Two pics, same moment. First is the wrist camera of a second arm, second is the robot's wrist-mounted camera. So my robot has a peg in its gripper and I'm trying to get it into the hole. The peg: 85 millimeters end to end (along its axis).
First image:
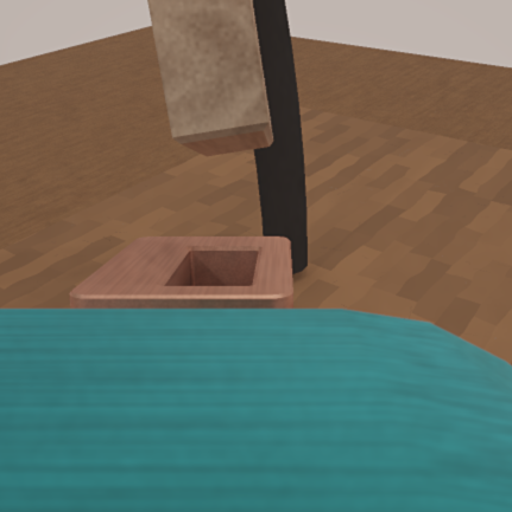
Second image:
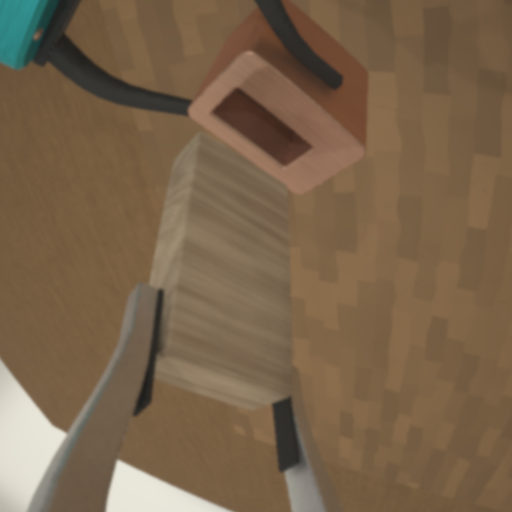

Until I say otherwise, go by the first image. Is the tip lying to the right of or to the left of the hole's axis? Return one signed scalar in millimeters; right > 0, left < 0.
4
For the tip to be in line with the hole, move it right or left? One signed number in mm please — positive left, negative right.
4
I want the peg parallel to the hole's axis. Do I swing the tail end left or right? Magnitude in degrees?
Right, 8°
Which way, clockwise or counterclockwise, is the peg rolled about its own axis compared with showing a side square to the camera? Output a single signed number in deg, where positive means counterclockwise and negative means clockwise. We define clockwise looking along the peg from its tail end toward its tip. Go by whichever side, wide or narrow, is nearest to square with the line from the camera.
-4
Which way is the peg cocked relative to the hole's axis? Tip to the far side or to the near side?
Near side
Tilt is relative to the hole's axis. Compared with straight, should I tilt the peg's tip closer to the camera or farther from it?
Farther from the camera.
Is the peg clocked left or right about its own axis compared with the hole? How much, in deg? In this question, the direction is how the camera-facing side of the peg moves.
0°
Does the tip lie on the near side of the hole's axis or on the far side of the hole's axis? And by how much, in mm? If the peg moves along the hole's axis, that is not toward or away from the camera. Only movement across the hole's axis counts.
Near side, 5 mm
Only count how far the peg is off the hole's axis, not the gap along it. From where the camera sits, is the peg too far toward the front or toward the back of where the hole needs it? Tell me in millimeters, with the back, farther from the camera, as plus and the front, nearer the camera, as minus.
-5 mm
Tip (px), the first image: (230, 145)
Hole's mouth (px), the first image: (216, 263)
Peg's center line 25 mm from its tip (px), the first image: (210, 21)
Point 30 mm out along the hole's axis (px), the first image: (212, 128)
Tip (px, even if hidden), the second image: (231, 171)
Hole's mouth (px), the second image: (262, 130)
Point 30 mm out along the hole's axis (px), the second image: (247, 178)
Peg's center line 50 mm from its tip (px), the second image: (223, 278)
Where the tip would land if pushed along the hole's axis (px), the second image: (246, 129)
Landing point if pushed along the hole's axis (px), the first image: (233, 268)
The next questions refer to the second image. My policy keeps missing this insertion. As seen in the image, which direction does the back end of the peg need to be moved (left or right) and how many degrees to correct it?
Left, 9 degrees
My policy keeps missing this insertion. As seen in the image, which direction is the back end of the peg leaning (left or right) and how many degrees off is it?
Right, 9 degrees
